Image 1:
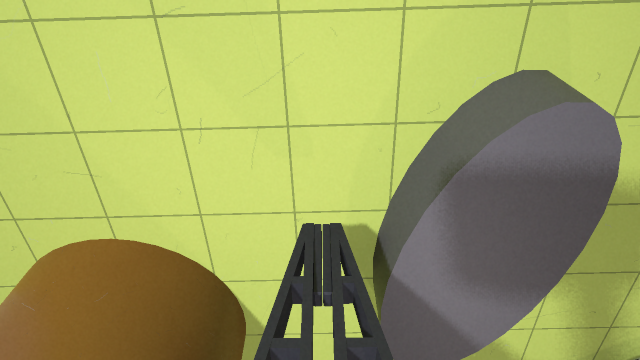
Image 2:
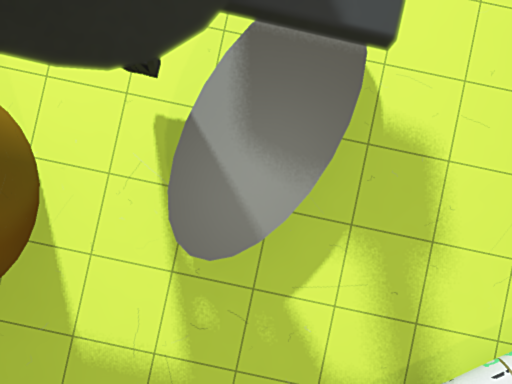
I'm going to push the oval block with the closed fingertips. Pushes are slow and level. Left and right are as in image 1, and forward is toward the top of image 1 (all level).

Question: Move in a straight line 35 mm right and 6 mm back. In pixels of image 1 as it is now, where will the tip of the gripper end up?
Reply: [440, 246]

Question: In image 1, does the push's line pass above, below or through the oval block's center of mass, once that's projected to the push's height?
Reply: Through it

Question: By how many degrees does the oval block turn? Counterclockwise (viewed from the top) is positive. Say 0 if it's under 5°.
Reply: 0

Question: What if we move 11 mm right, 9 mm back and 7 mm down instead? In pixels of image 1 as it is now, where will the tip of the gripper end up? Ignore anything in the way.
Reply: [356, 239]

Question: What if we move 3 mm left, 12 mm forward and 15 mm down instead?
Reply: [310, 167]
